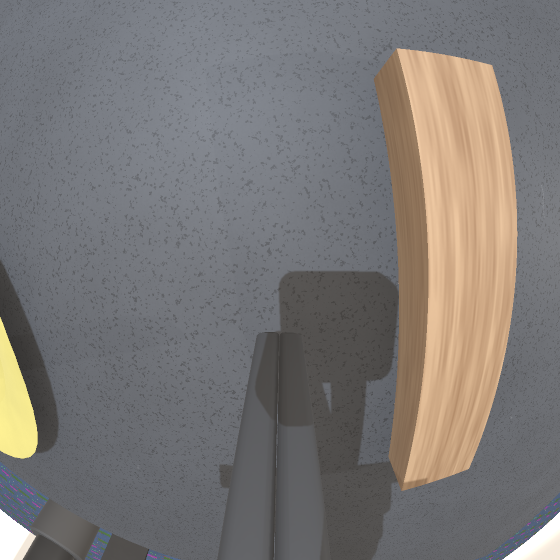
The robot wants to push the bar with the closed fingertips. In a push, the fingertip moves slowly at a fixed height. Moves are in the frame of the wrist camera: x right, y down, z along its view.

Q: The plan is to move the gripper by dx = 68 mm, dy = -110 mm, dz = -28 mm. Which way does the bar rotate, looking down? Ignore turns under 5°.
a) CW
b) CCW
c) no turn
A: a

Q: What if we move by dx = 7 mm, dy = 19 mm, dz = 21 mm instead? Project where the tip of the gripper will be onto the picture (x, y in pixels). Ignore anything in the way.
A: (296, 376)

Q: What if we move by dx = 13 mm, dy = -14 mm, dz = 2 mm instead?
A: (317, 296)

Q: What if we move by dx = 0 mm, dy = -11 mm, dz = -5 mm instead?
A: (279, 308)
